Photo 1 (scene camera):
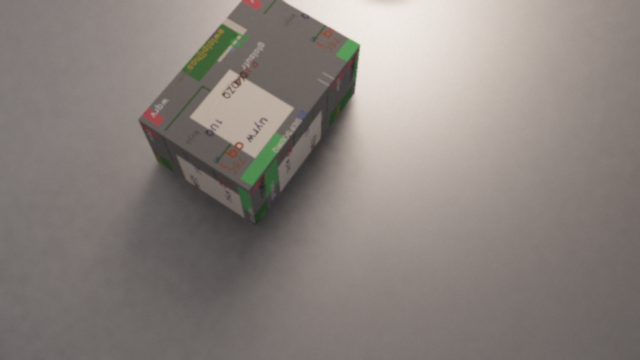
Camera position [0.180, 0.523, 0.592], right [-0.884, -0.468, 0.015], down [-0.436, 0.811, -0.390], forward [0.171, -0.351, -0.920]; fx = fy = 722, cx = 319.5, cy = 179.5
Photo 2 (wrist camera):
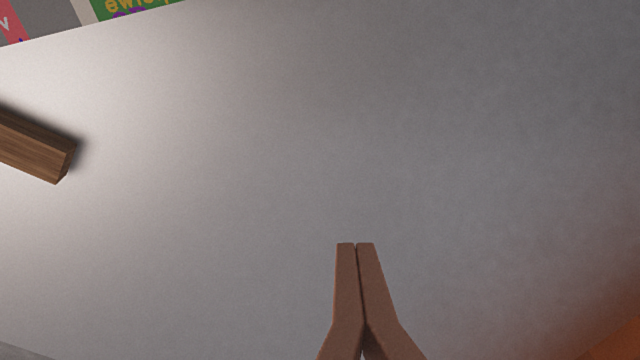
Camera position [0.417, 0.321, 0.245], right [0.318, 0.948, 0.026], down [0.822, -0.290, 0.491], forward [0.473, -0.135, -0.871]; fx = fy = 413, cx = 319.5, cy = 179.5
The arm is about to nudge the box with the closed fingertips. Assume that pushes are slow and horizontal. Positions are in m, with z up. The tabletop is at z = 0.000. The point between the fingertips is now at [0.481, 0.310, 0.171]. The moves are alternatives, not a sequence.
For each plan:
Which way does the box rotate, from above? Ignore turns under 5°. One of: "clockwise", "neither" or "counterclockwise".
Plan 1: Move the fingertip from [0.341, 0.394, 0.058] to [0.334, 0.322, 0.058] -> counterclockwise
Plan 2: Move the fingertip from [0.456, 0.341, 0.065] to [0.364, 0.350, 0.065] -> counterclockwise
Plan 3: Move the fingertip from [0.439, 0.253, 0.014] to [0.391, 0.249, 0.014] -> clockwise
